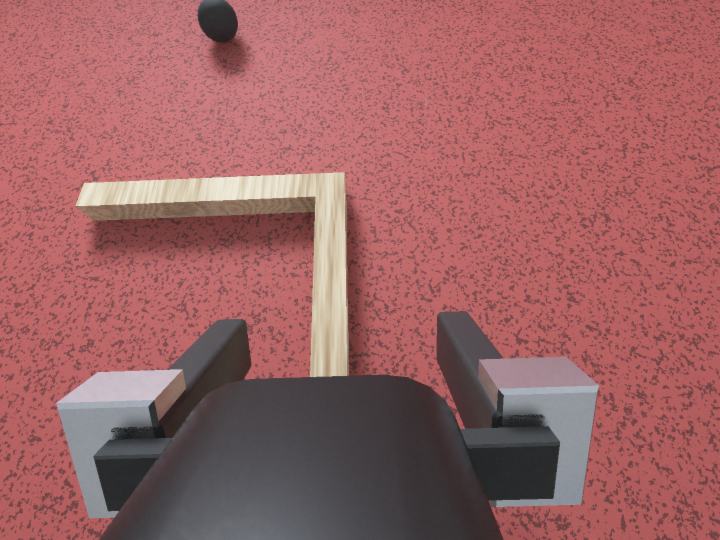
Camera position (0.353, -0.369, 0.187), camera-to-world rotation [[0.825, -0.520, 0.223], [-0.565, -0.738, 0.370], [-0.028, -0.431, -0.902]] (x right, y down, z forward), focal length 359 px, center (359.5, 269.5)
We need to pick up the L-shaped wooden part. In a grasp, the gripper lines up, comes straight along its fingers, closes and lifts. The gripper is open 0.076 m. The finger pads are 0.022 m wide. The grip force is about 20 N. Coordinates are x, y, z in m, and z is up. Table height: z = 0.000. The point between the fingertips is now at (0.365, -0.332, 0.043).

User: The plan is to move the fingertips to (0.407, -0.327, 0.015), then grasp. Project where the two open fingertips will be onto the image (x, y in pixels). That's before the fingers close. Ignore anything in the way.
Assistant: (335, 300) and (485, 295)

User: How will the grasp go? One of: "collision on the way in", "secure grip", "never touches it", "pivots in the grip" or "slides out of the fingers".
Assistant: collision on the way in
